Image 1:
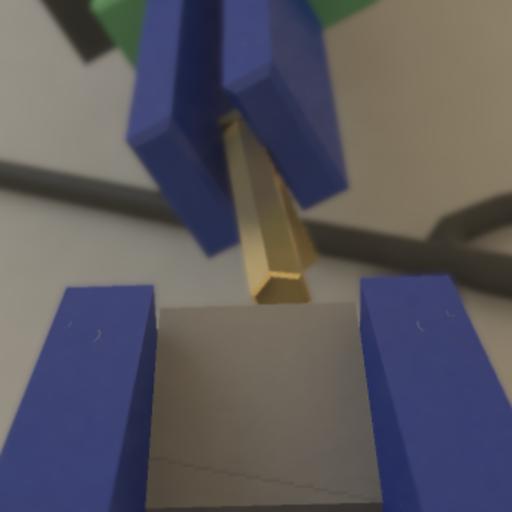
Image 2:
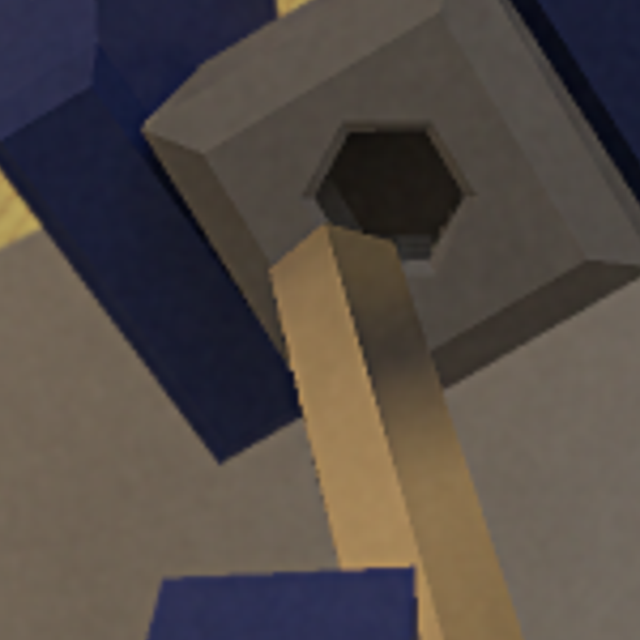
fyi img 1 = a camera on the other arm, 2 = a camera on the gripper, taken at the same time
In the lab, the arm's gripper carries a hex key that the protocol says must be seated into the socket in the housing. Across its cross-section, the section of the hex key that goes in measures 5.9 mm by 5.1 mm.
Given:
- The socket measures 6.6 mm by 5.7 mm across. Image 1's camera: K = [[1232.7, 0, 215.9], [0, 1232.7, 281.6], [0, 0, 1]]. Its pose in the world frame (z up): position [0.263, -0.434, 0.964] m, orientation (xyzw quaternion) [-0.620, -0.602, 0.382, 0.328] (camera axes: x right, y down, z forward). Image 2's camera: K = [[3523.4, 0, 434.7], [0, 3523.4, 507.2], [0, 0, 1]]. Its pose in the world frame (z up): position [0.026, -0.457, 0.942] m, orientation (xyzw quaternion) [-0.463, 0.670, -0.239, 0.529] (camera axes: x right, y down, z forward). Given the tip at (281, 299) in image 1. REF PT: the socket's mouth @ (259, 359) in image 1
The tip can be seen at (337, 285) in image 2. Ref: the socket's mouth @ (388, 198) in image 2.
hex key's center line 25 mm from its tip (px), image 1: (262, 216)
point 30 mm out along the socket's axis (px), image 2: (326, 340)
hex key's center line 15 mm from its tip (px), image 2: (382, 444)
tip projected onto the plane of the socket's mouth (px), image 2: (356, 243)
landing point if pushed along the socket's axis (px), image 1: (285, 366)
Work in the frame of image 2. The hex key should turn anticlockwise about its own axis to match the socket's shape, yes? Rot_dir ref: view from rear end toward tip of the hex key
yes
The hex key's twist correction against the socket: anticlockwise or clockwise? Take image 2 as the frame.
The twist correction is anticlockwise.
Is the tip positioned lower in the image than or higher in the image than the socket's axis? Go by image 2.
lower
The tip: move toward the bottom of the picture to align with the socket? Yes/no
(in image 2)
no
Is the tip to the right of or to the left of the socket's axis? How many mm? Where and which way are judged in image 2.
left, 1.4 mm
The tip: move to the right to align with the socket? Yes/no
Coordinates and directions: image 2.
yes
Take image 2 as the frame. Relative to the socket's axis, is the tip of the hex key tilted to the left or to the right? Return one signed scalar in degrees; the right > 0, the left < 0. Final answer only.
-11
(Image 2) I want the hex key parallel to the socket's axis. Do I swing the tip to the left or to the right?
right
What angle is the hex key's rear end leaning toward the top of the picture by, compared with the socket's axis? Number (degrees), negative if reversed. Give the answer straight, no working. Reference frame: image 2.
-12
